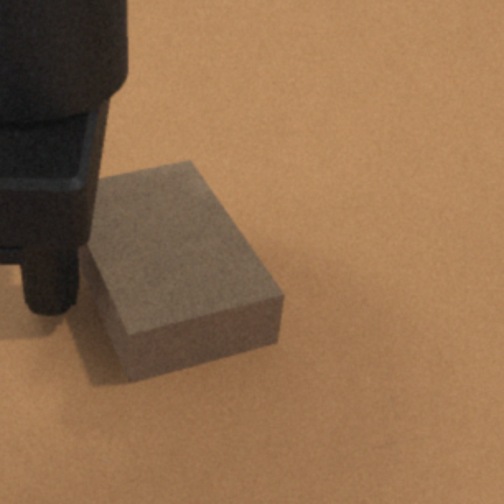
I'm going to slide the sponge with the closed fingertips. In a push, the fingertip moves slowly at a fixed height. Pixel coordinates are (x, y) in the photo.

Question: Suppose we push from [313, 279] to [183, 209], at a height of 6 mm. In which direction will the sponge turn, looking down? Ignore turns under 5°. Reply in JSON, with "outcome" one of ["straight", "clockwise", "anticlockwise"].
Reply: {"outcome": "anticlockwise"}
